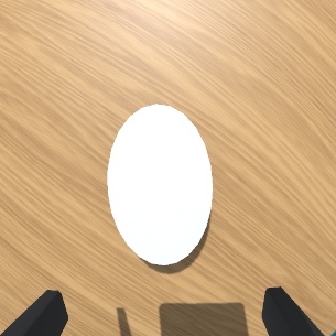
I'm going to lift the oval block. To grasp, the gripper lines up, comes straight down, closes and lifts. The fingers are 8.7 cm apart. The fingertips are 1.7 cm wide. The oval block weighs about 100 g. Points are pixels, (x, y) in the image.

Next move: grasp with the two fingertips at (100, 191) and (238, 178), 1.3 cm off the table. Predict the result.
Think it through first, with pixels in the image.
Way in: clear.
The fingers overlap it by 1.1 cm from their tips.
Width at the pads: 6.0 cm
Once gripped, the pads press on it head-on.
Weight: about 100 g
Center of mass: (160, 185), 0.1 cm horizontally from the middle of where it's gripped
The pads can hold that.
Answer: It's held firmly, and lifts cleanly.
